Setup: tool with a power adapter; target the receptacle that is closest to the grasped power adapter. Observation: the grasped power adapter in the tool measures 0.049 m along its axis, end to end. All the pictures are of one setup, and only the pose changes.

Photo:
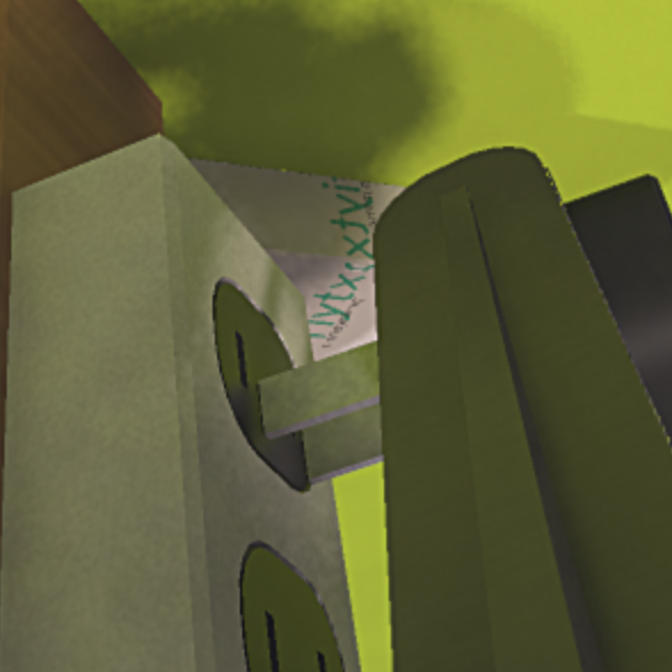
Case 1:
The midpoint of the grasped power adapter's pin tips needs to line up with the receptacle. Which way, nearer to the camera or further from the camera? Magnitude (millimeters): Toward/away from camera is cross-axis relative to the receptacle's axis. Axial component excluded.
0 mm
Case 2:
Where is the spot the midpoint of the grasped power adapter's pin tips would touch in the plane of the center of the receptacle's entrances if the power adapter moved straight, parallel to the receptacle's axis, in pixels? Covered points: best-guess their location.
[280, 435]

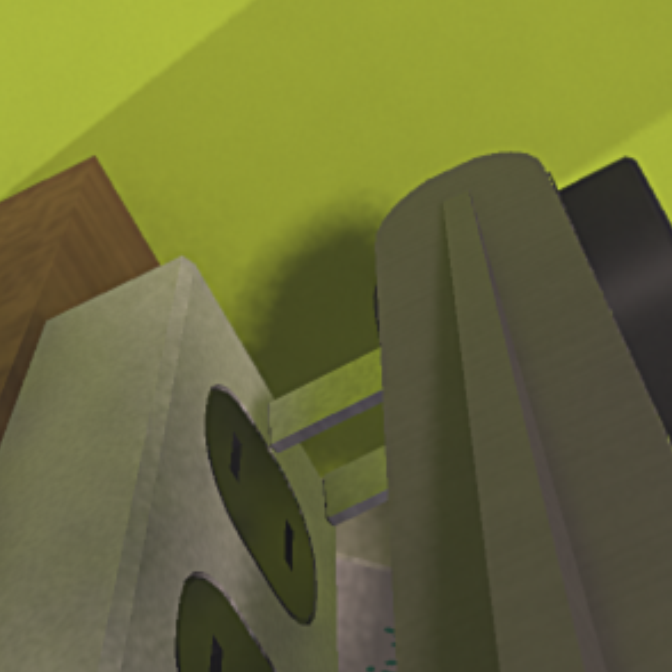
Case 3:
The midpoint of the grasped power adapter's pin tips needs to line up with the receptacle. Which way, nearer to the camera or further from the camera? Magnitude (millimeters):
1 mm nearer
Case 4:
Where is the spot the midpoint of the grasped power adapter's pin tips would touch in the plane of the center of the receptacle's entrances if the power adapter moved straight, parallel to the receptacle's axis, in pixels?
[259, 484]

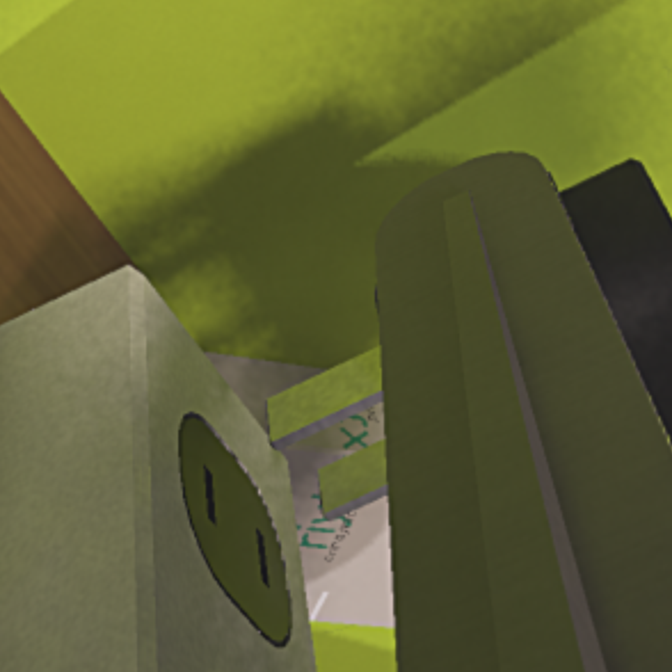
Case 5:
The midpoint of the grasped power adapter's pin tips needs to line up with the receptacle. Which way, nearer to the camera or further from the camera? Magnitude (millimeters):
2 mm nearer
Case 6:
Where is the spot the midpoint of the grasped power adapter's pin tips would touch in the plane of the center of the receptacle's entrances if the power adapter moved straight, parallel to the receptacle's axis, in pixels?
[231, 490]

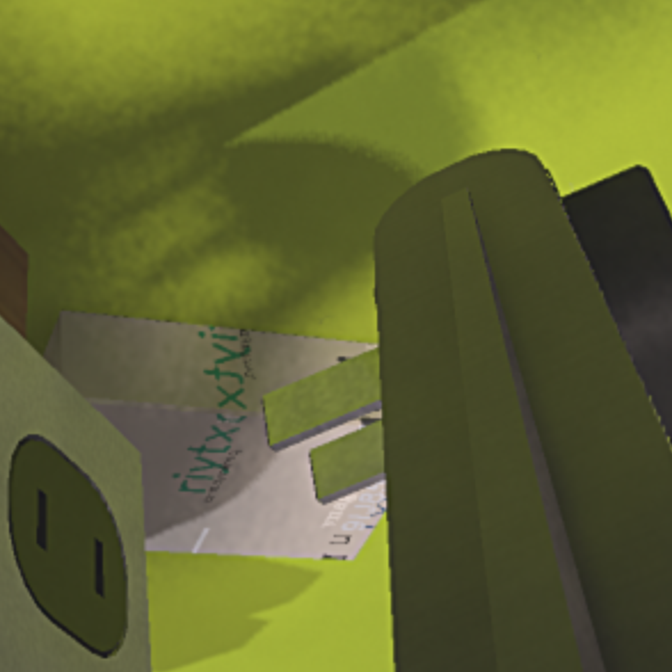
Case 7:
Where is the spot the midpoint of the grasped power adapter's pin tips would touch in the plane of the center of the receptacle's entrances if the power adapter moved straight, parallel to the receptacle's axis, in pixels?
[71, 543]

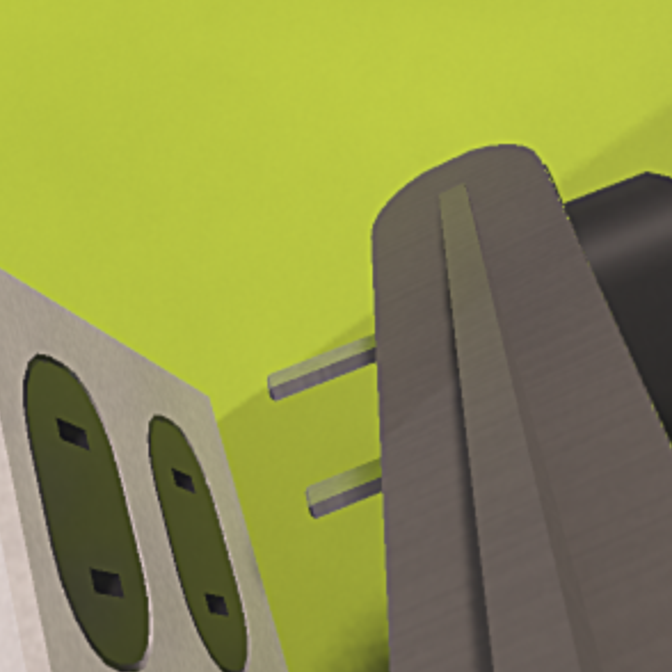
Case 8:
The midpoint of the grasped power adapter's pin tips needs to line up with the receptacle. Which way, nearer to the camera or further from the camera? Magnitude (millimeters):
1 mm nearer
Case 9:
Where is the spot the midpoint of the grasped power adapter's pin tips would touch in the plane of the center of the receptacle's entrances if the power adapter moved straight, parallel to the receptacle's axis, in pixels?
[186, 490]

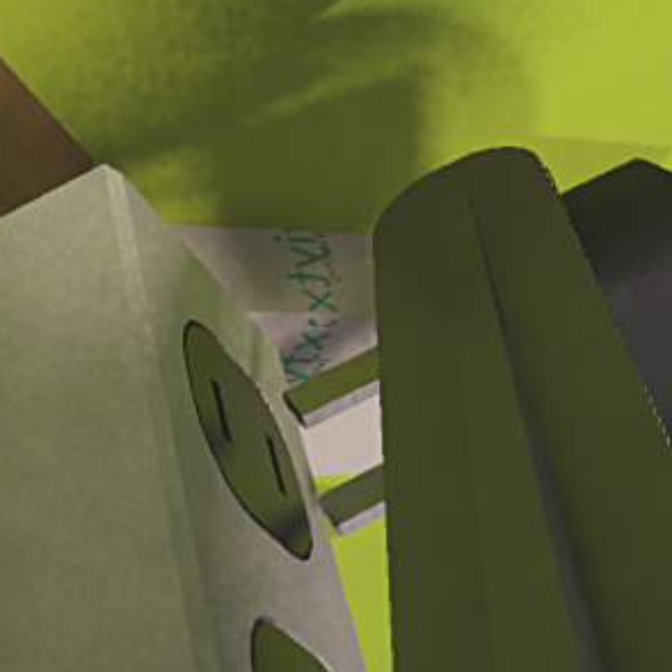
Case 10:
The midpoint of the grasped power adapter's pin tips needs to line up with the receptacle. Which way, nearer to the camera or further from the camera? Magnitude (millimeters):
7 mm nearer
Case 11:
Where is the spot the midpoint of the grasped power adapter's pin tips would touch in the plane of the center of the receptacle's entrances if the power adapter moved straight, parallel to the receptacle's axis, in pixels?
[285, 477]

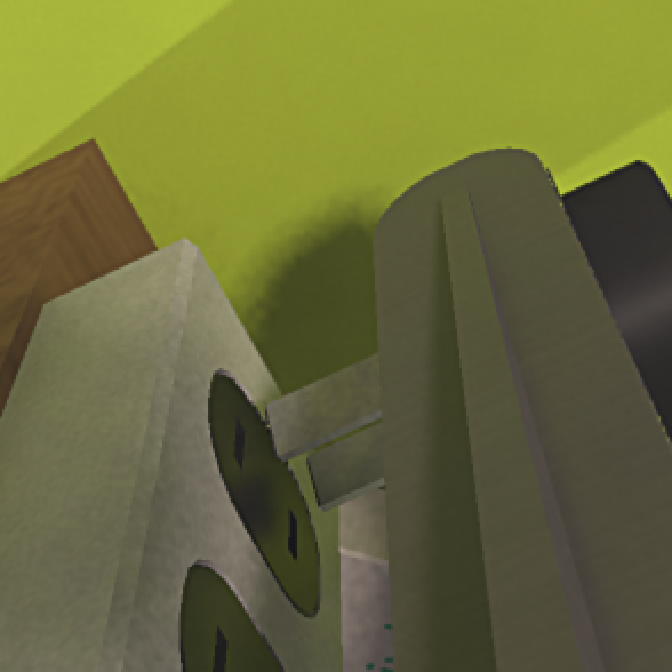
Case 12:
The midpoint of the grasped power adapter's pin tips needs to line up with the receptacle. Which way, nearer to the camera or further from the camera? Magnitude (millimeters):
3 mm nearer
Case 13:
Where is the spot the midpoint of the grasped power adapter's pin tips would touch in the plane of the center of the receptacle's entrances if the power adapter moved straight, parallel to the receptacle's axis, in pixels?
[268, 471]

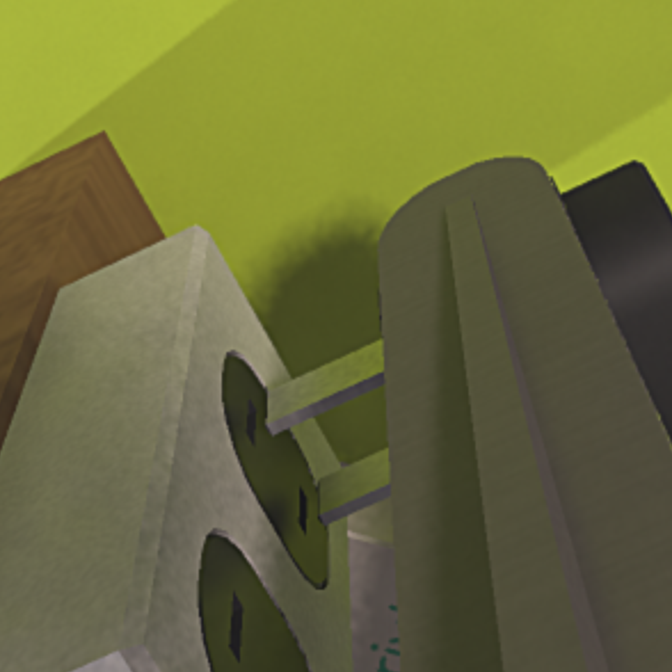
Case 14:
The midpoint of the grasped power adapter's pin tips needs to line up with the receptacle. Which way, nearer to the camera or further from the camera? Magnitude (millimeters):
0 mm
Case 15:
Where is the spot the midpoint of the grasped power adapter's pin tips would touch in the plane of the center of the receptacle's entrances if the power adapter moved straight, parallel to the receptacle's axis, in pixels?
[277, 466]
